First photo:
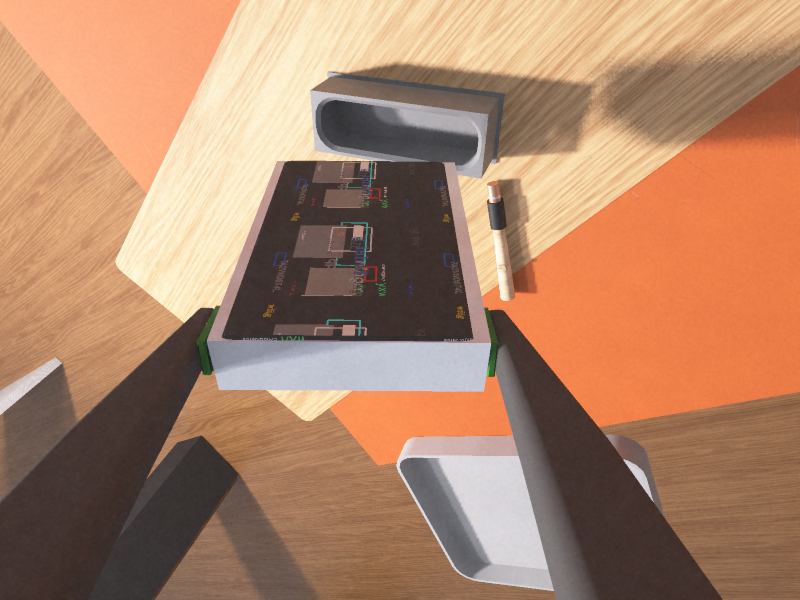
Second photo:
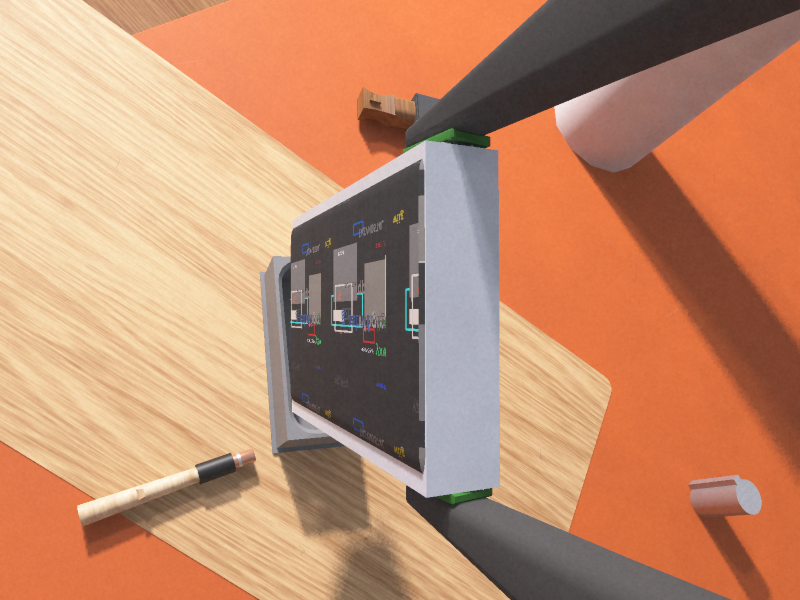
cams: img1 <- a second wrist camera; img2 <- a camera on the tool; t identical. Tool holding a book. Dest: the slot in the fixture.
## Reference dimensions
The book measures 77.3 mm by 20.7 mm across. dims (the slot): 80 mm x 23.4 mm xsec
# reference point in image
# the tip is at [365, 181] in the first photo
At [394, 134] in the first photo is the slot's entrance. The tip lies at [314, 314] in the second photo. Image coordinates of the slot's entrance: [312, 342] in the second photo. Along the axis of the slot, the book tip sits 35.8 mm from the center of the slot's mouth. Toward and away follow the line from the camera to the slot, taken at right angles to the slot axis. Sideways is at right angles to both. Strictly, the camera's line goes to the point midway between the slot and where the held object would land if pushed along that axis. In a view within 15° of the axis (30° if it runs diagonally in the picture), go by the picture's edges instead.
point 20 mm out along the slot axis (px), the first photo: [379, 150]
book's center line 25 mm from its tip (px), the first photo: [362, 209]
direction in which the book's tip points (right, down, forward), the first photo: [0.00, -0.61, 0.79]
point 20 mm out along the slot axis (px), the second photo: [324, 327]
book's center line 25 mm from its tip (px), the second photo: [334, 314]
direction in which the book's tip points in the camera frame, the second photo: [-0.41, 0.02, 0.91]
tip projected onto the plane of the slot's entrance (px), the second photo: [294, 341]
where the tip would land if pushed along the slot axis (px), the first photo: [393, 150]
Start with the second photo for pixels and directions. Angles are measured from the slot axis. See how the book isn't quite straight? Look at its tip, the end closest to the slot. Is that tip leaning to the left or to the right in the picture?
Left
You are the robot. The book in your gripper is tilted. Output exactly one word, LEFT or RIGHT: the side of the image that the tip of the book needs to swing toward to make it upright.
RIGHT
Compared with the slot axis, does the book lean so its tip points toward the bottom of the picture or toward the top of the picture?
up
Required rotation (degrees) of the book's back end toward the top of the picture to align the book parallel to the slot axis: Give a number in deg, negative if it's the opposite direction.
20.3
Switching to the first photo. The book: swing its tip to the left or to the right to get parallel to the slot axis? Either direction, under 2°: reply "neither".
right
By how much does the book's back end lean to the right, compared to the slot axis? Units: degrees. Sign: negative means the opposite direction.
15.3
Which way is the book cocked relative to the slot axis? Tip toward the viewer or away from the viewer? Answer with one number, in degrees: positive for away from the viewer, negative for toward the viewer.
14.0
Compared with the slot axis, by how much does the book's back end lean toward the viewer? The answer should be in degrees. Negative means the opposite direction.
14.0
